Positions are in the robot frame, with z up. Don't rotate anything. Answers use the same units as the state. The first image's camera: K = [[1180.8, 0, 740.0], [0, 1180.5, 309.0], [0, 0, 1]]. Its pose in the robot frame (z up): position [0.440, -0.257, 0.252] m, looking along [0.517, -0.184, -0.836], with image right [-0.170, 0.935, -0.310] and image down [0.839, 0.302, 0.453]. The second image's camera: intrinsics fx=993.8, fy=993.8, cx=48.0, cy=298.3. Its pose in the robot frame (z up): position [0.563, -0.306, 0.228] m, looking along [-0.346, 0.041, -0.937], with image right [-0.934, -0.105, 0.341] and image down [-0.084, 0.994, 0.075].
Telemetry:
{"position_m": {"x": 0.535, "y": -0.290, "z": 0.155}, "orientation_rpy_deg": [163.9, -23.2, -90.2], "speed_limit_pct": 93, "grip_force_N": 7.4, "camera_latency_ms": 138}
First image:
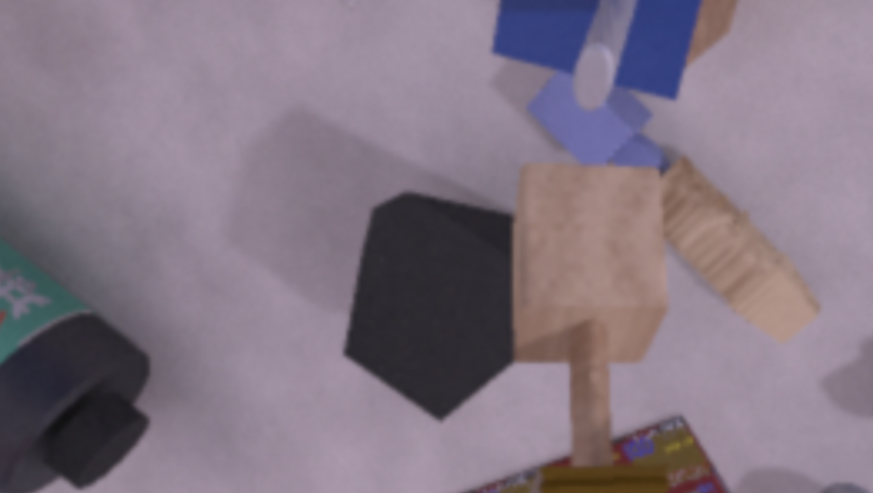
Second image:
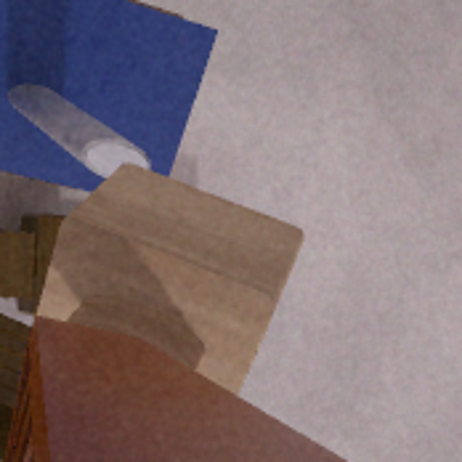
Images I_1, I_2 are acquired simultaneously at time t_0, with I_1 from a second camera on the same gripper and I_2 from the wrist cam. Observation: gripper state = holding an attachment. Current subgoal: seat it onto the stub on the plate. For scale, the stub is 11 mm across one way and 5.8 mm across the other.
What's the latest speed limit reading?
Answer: 93%

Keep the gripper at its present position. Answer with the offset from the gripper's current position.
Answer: {"x": 0.000, "y": 0.000, "z": 0.000}

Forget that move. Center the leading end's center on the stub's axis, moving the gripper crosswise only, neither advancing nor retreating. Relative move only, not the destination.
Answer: {"x": -0.002, "y": -0.003, "z": 0.001}
